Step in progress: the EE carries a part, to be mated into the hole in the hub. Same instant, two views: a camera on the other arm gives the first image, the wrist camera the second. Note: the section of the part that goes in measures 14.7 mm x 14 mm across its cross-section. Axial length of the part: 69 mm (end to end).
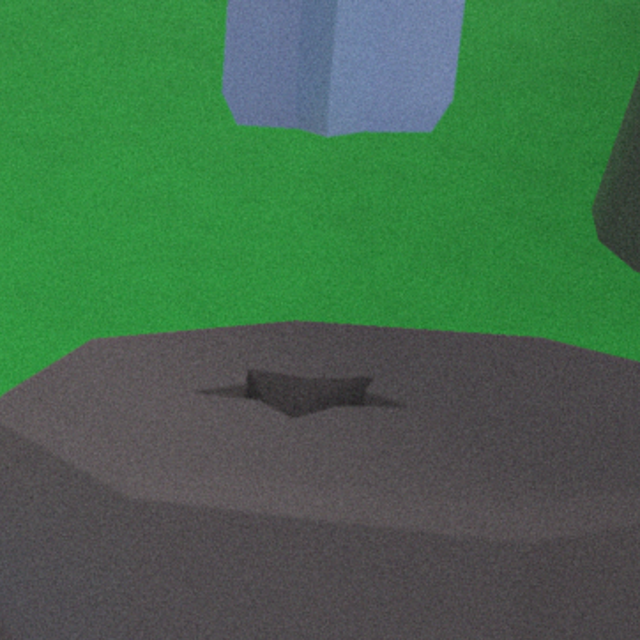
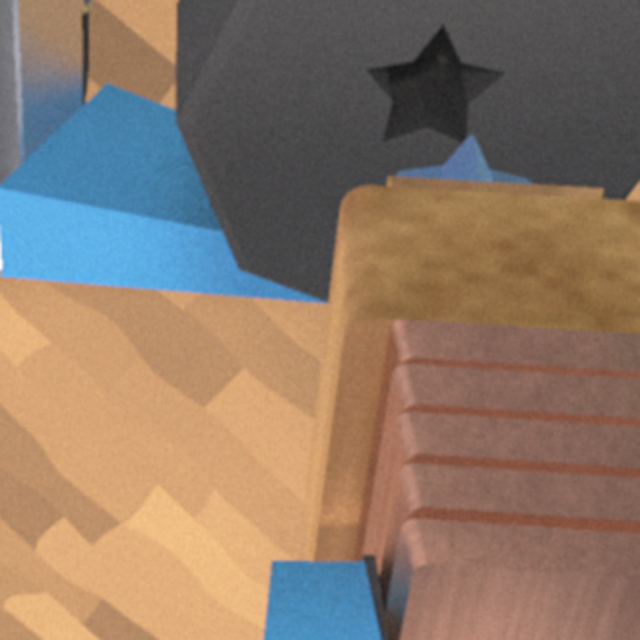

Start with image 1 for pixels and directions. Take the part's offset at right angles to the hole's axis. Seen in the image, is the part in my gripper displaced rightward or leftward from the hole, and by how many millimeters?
Rightward, 0.8 mm
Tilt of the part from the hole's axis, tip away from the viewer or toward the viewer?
Away
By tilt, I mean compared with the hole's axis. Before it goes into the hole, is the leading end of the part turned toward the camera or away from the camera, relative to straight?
away
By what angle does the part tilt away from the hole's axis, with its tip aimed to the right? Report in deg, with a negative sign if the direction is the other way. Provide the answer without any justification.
-1.0
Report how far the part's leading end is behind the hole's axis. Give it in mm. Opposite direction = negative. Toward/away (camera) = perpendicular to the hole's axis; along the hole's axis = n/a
1.1
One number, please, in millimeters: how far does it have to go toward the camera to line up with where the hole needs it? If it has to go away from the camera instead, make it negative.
+1.1 mm
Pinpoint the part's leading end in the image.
[334, 124]
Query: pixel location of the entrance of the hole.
[303, 391]
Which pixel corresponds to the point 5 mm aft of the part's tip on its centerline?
[341, 46]
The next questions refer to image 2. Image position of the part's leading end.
[459, 191]
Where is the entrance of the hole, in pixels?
[432, 91]
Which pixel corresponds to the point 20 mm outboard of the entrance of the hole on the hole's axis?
[455, 192]
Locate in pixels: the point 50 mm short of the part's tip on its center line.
[501, 541]
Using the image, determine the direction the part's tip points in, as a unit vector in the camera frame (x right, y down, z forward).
[0.07, -0.70, 0.71]
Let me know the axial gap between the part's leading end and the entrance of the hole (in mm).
18.2 mm
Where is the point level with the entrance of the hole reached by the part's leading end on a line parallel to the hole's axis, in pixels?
[438, 100]
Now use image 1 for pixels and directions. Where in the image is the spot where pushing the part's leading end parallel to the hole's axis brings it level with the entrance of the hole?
[314, 388]
